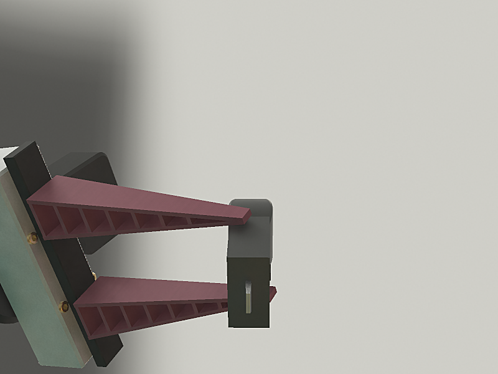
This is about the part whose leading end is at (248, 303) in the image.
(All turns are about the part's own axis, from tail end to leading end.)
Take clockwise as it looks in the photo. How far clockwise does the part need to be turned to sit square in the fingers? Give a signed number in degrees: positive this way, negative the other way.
-16
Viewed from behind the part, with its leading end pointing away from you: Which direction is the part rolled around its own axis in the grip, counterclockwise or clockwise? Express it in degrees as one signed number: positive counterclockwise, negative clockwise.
16
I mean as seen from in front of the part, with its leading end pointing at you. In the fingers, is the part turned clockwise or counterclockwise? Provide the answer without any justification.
clockwise
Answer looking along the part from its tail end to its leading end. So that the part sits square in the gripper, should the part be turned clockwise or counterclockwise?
clockwise
